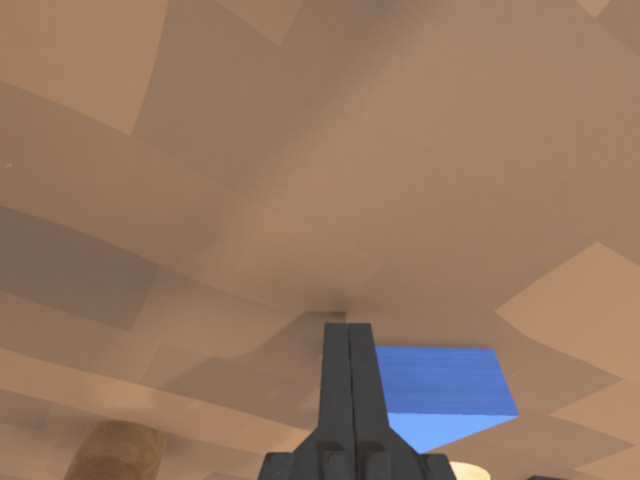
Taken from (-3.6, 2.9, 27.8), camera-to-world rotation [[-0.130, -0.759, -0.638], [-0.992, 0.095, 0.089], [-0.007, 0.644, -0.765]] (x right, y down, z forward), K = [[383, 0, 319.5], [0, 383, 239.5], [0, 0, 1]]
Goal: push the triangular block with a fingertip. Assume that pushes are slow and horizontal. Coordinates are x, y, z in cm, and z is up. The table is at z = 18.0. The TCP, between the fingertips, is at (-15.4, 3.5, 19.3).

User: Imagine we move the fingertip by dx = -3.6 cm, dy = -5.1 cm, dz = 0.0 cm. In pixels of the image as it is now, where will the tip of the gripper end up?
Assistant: (476, 379)

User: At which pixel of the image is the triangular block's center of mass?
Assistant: (411, 398)

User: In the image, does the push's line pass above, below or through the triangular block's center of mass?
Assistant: Above it

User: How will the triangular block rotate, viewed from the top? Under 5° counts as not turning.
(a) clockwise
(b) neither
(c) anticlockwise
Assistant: a
